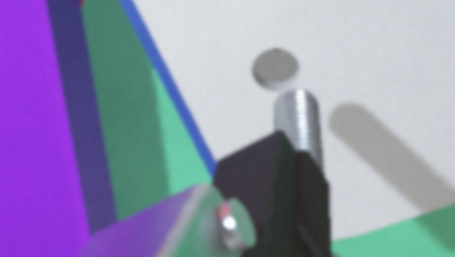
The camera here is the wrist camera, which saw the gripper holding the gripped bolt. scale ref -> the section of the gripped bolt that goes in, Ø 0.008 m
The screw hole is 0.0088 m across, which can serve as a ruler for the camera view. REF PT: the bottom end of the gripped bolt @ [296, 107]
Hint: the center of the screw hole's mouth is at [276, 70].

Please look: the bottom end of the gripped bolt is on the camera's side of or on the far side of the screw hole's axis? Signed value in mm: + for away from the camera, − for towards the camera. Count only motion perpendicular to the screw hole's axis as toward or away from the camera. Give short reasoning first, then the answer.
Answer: Tip at [296, 107], screw hole at [276, 70]
Gap along the axis ≈ 11.9 mm
Pushed straight in, it lands at [296, 73]
Its miss has a component of 3.3 px away from the camera
Scale that way ≈ 4.98 px/mm
Offset = 3.3 / 4.98 = 0.7 mm
Answer: 0.7

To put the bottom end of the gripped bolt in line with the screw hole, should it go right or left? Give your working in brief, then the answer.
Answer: Tip at [296, 107], screw hole at [276, 70]
Gap along the axis ≈ 11.9 mm
Pushed straight in, it lands at [296, 73]
Its miss has a component of 20.1 px right
Scale that way ≈ 5.59 px/mm
Offset = 20.1 / 5.59 = 3.6 mm
Answer: Left
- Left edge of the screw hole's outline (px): [251, 69]
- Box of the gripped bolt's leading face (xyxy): [273, 87, 318, 126]
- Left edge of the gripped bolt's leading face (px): [273, 107]
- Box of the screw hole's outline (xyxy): [251, 48, 300, 91]
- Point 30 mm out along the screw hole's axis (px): [272, 163]
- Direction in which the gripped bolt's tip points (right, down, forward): [-0.01, -0.39, 0.92]
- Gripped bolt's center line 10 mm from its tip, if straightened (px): [296, 139]
